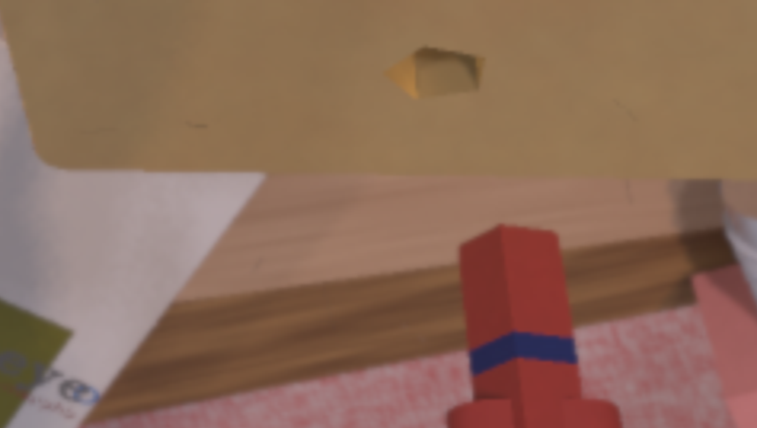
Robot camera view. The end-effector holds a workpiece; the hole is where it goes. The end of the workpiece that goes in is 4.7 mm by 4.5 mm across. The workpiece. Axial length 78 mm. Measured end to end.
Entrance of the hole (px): (437, 73)
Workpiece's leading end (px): (510, 244)
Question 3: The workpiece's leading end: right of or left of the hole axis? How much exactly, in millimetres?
Right, 3 mm
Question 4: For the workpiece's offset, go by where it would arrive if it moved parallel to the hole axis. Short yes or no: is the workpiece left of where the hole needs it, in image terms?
No
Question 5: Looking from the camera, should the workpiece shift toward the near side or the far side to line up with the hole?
Near side
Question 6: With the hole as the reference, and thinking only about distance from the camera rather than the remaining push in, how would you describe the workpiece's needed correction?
Closer to the camera
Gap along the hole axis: 7 mm
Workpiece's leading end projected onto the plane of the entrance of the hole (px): (495, 98)
